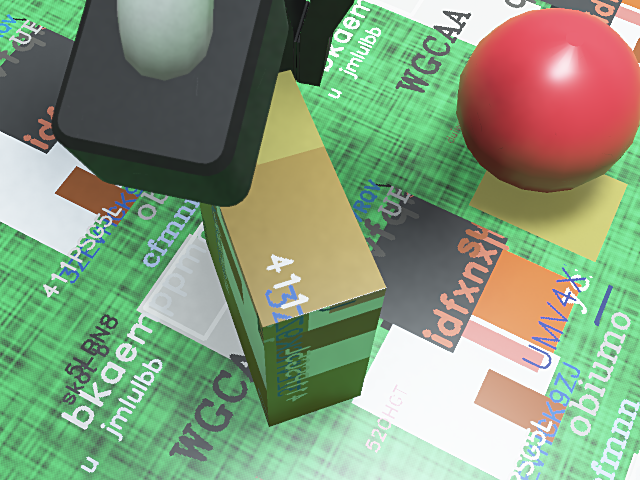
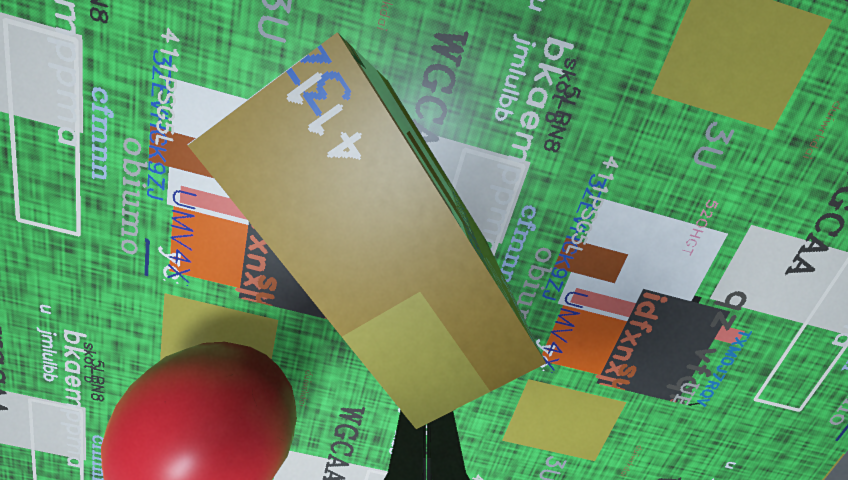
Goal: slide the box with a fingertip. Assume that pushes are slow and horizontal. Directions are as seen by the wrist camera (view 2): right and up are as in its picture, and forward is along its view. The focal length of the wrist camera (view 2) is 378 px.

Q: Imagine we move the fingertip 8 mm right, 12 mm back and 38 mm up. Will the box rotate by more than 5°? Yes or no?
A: Yes

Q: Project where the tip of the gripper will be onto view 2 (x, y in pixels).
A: [456, 314]

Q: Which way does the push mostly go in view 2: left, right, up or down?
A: up

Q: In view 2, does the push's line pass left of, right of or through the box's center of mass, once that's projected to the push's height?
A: Right of it

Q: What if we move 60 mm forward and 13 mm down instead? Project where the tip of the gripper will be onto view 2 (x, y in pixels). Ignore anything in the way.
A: [425, 392]

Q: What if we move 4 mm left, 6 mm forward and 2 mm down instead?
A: [413, 424]

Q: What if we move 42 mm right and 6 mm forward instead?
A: [551, 418]

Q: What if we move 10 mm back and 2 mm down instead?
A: [427, 451]

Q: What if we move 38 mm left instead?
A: [305, 427]

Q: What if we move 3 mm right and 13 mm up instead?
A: [437, 386]

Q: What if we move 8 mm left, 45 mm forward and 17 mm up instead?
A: [407, 336]

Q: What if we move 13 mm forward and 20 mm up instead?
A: [426, 350]
